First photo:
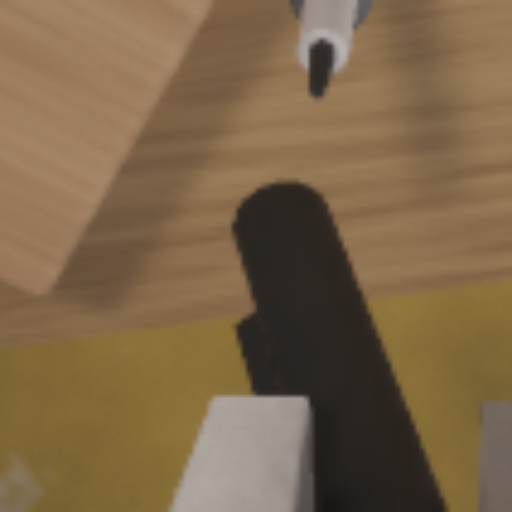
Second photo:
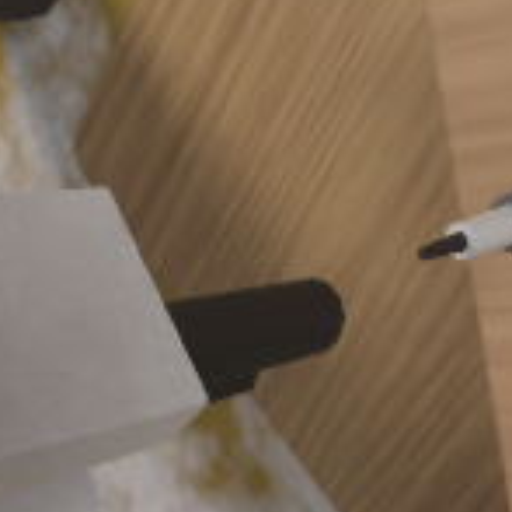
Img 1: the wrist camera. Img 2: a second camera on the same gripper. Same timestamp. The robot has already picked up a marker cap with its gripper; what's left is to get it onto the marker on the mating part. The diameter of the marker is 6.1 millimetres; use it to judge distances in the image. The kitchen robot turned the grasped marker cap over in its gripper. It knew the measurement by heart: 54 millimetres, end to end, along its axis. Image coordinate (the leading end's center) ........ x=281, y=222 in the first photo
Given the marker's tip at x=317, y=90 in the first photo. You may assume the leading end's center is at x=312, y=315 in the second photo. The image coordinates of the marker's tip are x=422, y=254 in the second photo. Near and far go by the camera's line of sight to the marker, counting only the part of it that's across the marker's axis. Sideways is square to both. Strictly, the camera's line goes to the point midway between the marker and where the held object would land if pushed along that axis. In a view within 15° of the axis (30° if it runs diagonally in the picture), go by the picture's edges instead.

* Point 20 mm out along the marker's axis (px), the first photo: x=302, y=190
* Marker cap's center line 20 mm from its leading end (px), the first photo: x=325, y=350
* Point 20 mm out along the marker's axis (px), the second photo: x=322, y=288
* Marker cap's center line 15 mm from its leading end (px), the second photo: x=242, y=331
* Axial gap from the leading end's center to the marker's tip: 22.1 mm
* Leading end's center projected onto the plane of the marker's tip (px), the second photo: x=423, y=275
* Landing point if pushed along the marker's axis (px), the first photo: x=299, y=110
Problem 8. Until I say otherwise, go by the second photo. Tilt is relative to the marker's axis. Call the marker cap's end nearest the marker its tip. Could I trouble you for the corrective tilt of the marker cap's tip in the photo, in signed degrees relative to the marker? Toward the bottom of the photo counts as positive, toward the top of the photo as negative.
-4°
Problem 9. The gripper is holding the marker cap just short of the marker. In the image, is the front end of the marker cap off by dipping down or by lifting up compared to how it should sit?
down
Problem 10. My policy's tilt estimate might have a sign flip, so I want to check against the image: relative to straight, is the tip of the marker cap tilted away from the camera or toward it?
The tip is tilted away from the camera.
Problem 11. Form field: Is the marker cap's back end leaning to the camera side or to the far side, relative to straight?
The back end leans 15° to the camera side.
